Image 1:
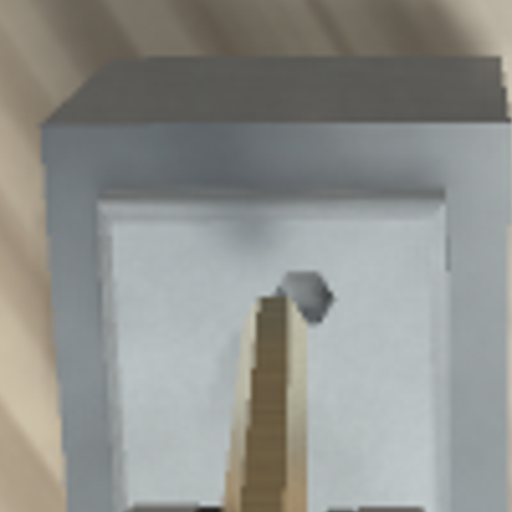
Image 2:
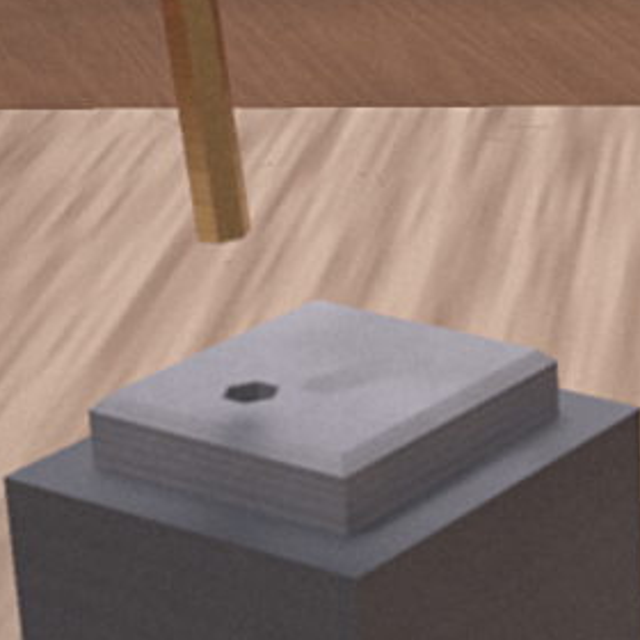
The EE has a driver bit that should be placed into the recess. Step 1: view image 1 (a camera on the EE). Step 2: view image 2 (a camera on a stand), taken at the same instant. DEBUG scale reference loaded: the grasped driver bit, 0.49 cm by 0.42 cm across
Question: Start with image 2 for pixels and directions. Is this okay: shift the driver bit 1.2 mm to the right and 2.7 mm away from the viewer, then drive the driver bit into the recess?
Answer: Not yet. Tilt the driver bit's tail end 4° to the right and 2° toward the viewer, pivoting on its tip. Then make that move, and slide it straight in.
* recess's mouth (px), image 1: (303, 298)
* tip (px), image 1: (274, 321)
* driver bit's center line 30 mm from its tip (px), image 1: (268, 451)
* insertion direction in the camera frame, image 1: [0.02, -0.31, 0.95]
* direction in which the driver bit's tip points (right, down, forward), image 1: [-0.05, -0.29, 0.96]
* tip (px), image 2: (225, 237)
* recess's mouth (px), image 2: (250, 392)
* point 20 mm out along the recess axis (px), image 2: (234, 183)
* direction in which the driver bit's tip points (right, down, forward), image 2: [0.08, 0.95, 0.31]
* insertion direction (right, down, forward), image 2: [0.01, 0.94, 0.33]
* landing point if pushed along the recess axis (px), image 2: (238, 404)
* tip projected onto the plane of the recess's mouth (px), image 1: (291, 267)
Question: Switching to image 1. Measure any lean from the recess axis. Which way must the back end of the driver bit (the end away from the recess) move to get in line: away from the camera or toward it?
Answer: Away from the camera
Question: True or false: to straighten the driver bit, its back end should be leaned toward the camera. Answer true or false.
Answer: false
